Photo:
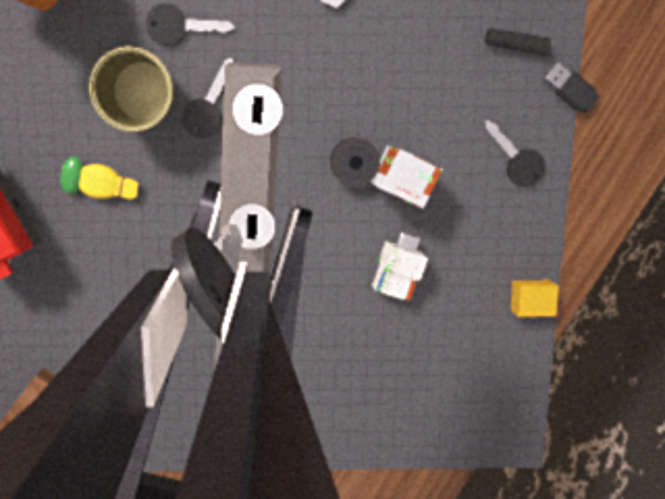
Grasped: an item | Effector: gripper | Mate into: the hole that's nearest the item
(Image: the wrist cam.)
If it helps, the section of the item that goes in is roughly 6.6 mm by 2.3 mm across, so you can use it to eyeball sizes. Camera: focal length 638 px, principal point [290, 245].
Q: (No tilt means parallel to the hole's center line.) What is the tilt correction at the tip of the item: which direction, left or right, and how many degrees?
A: Left, 3°
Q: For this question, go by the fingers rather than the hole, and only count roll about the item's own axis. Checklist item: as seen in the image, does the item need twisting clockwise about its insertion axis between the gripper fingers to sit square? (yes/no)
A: Yes
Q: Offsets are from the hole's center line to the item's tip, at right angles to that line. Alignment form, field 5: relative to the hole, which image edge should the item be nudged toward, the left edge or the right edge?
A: Right edge
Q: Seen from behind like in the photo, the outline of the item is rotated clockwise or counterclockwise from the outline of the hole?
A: counterclockwise
